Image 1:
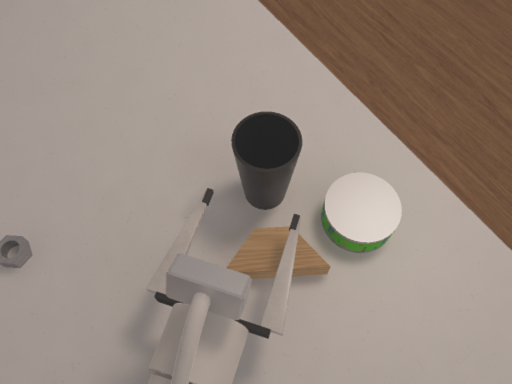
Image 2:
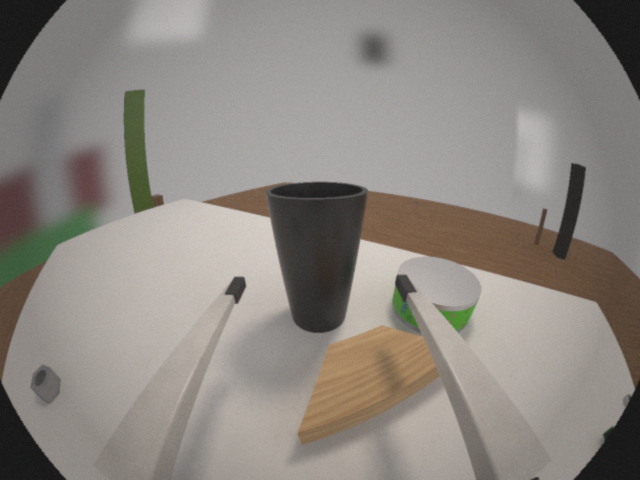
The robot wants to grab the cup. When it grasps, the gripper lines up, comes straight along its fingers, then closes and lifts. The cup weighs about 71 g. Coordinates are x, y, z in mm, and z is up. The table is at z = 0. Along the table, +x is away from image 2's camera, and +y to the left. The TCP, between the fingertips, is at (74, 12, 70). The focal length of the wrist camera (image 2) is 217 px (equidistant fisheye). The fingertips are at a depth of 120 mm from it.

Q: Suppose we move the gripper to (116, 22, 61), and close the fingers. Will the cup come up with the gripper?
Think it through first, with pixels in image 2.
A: Open fingertips: (251, 259) and (364, 258)
Their height above the table: 61 mm
Way in: clear.
The fingers overlap it by 23 mm from their tips.
Width at the pads: 58 mm
Once gripped, the pads press on it about 20° from head-on.
Weight: about 71 g
Center of mass: (317, 261)
The pads can hold that.
Answer: Yes.
